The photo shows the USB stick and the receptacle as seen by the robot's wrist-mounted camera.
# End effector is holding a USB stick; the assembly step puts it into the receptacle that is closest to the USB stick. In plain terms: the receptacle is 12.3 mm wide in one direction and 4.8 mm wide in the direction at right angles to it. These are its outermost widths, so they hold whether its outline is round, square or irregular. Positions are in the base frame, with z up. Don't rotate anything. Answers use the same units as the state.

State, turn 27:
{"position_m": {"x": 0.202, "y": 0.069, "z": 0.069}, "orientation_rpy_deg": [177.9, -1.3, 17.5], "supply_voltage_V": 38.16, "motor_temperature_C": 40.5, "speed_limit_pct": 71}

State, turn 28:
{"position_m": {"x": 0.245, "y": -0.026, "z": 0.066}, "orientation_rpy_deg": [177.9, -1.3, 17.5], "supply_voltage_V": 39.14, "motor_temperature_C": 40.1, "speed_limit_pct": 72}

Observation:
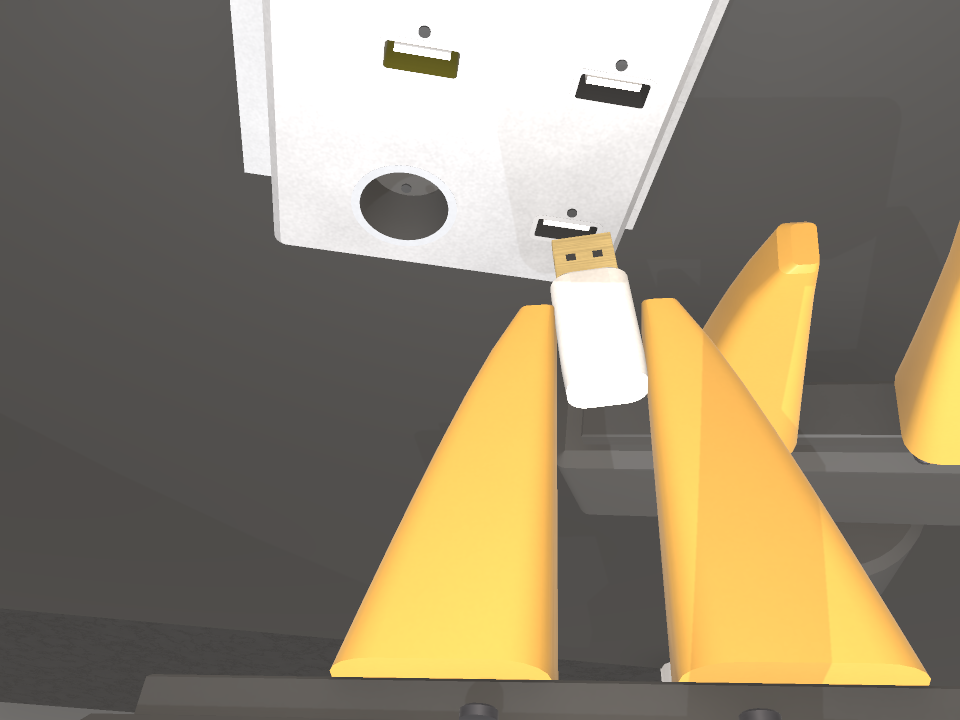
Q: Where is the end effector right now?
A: {"x": 0.245, "y": -0.026, "z": 0.066}
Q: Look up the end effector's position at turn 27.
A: {"x": 0.202, "y": 0.069, "z": 0.069}
